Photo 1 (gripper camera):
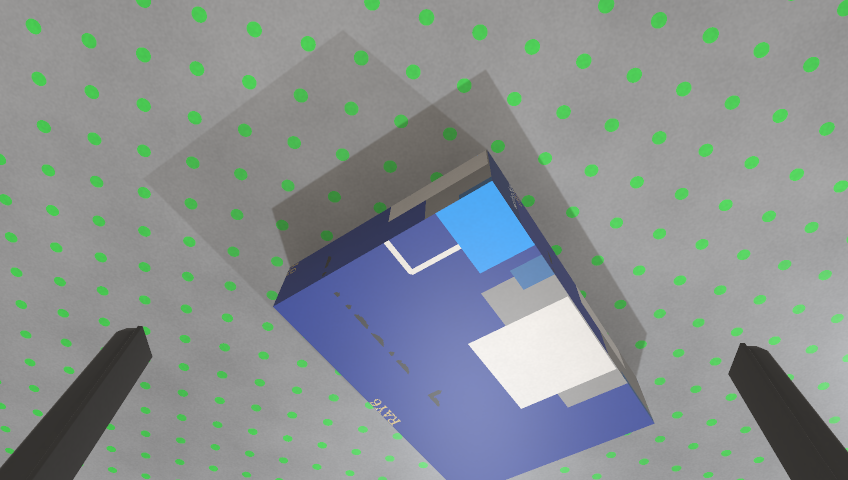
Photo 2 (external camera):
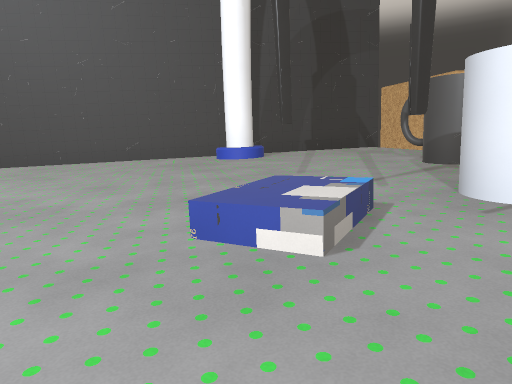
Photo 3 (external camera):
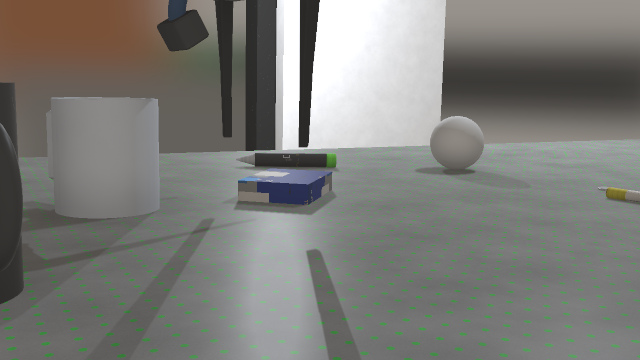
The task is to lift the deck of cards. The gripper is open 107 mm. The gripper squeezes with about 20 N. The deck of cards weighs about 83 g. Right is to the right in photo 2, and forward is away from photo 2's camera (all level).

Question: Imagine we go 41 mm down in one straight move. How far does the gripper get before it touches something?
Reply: All the way
